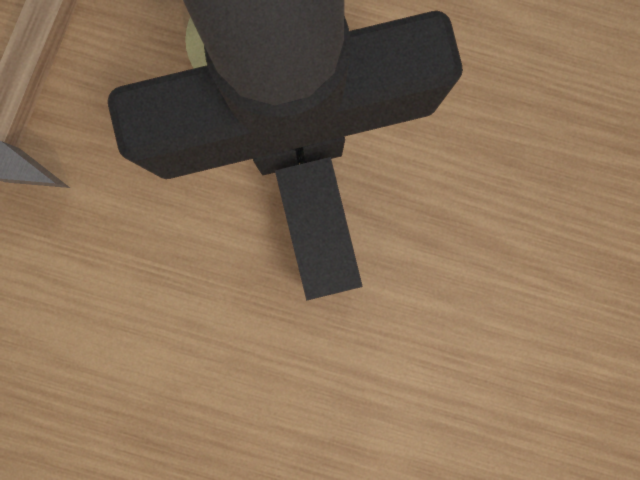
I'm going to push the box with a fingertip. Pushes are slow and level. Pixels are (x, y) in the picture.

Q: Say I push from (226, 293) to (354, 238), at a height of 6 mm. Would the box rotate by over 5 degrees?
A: Yes
